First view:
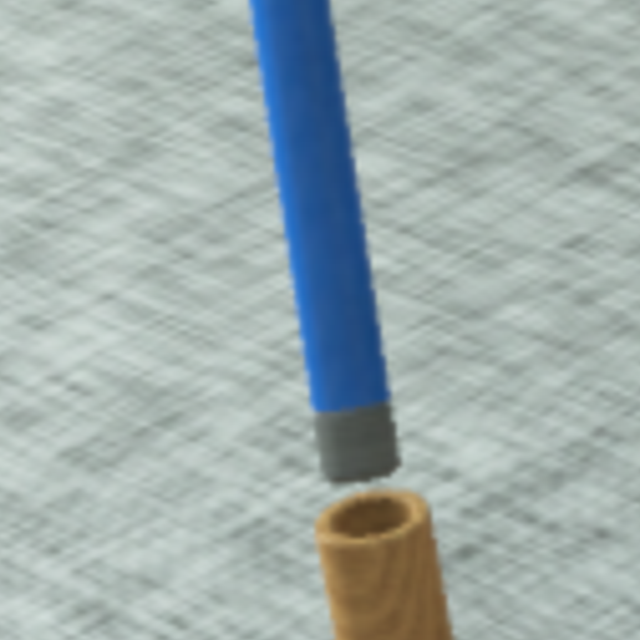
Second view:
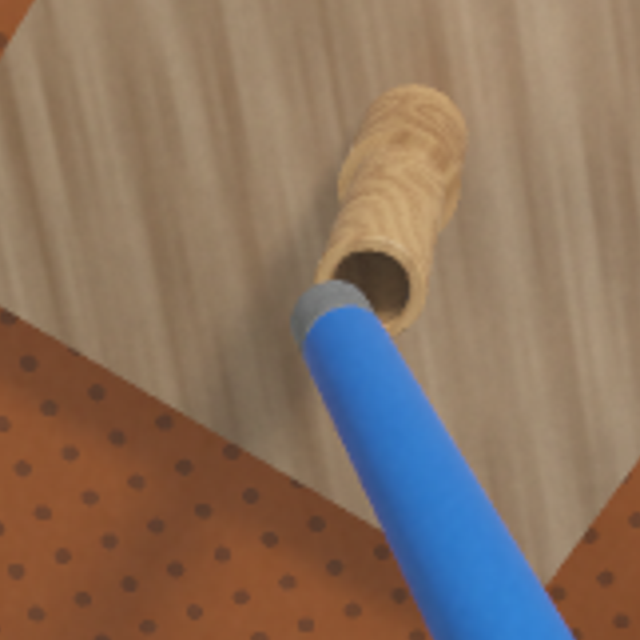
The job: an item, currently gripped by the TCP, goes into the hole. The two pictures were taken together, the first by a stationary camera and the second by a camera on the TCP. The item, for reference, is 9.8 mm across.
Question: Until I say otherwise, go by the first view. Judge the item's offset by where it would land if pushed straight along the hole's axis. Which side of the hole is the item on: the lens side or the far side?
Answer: the lens side
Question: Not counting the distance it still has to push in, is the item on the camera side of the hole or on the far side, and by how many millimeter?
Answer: On the camera side, 4.2 mm.
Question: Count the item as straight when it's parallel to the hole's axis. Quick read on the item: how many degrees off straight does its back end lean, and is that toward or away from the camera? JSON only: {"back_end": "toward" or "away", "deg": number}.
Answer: {"back_end": "away", "deg": 20}
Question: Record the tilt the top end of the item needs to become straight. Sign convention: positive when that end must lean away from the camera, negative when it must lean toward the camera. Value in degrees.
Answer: -20°
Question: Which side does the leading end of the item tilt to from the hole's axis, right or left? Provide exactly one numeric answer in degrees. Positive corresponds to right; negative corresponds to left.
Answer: -2
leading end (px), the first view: (363, 479)
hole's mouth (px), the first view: (371, 515)
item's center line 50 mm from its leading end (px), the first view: (301, 76)
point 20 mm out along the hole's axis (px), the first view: (344, 371)
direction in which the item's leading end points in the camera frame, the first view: [0.15, 0.99, -0.02]
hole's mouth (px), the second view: (369, 290)
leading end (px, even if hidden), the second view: (328, 315)
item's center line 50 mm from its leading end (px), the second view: (441, 527)
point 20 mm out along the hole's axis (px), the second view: (349, 360)
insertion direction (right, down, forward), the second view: [0.00, -0.21, 0.98]
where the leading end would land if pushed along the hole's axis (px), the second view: (336, 291)
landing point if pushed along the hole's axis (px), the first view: (372, 530)
